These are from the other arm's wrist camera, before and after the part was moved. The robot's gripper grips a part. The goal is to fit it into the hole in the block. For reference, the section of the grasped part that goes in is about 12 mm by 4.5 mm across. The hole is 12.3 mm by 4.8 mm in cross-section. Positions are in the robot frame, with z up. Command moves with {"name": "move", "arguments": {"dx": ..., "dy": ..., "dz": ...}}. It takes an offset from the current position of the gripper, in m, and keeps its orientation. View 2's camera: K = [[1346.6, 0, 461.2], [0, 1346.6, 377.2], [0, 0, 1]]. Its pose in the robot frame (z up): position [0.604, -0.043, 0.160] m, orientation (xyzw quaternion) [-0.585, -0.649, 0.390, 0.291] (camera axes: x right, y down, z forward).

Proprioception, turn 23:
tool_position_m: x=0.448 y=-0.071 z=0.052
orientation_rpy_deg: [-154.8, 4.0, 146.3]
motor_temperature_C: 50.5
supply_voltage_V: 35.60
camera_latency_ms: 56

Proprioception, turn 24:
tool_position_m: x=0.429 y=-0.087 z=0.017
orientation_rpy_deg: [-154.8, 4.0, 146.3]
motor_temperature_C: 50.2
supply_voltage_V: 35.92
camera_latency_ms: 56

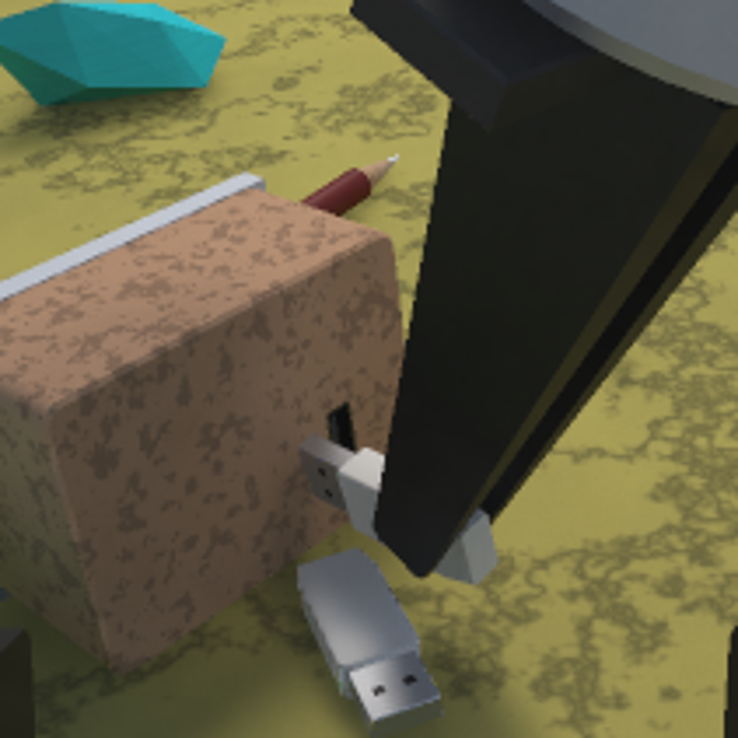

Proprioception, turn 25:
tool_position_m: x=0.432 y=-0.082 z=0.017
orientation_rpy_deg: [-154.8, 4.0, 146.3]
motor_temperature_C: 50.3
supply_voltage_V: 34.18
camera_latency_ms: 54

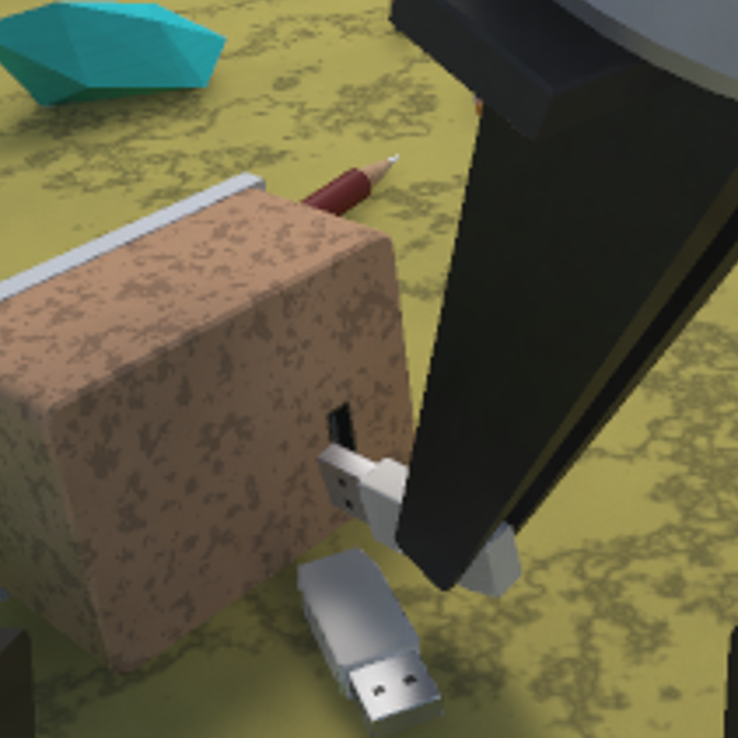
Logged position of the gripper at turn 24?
x=0.429 y=-0.087 z=0.017

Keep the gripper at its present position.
{"name": "move", "arguments": {"dx": 0.000, "dy": 0.000, "dz": 0.000}}
